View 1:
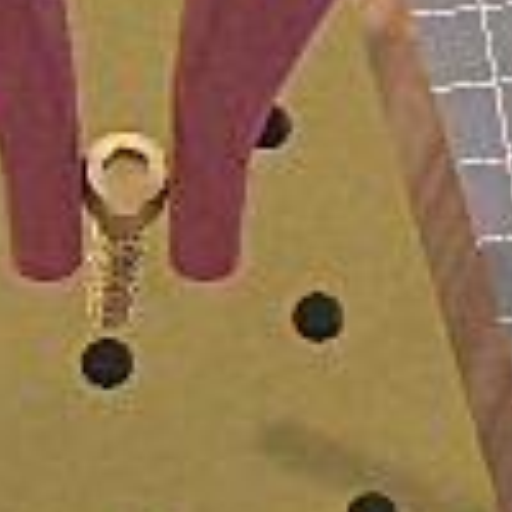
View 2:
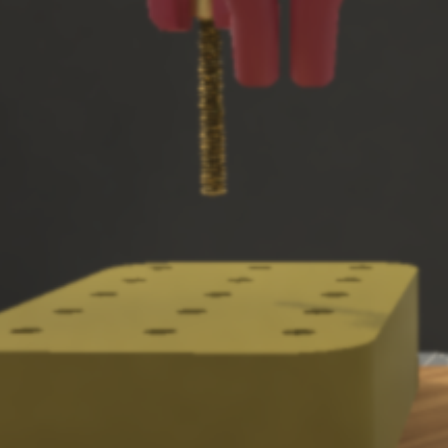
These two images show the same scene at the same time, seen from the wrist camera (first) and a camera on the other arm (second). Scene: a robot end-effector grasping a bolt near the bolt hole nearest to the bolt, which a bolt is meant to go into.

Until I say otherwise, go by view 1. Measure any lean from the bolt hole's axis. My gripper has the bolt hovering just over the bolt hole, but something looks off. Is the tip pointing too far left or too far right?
Too far left.
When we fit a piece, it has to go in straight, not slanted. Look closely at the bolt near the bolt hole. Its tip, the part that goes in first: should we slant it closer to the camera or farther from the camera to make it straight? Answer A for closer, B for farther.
A
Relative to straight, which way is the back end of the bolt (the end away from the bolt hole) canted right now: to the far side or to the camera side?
Camera side
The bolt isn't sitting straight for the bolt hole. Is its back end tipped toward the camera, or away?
Toward
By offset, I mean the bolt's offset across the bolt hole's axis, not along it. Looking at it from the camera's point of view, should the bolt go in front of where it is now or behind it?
behind
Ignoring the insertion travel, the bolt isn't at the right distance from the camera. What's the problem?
It's too close to the camera.
